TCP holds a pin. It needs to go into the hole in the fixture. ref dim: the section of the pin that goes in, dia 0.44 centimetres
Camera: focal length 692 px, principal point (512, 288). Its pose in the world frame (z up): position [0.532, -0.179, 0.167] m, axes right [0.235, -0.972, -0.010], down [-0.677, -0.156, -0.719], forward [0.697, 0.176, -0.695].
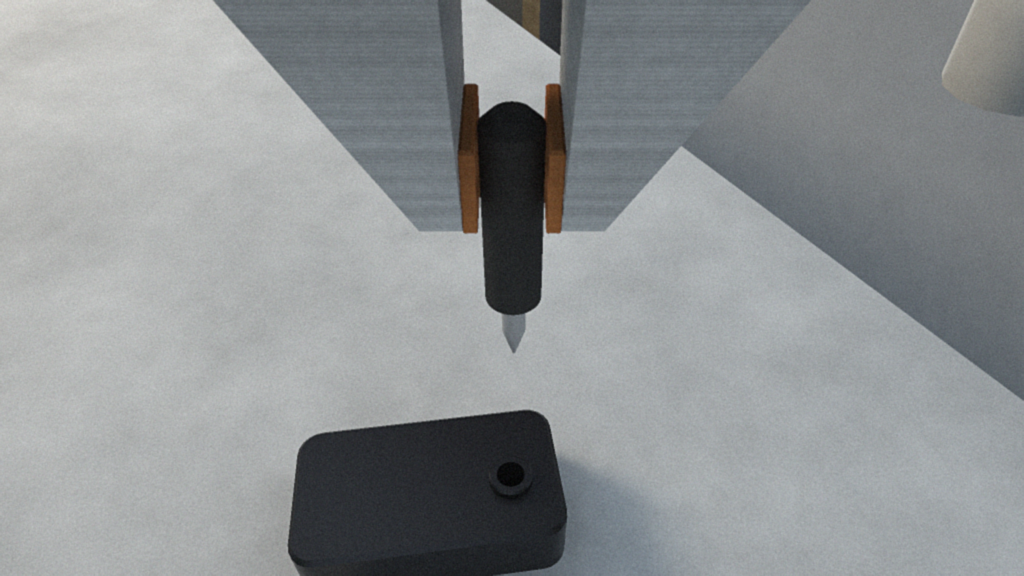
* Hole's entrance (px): (510, 474)
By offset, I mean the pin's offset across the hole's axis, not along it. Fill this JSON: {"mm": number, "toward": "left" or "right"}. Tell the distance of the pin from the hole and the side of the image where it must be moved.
{"mm": 1.1, "toward": "left"}
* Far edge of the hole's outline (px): (510, 461)
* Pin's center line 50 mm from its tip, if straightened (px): (511, 126)
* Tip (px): (513, 352)
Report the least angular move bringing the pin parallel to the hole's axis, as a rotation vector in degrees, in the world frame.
[0, 0, 0]
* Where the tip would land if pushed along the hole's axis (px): (515, 473)
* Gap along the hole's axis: 44.3 mm
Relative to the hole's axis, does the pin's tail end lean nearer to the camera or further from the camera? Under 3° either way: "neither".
neither
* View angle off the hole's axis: 31°
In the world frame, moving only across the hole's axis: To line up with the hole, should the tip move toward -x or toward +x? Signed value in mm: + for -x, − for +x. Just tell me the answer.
0.5
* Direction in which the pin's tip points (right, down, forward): [0.01, 0.72, 0.70]
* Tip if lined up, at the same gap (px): (508, 353)
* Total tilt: 0°
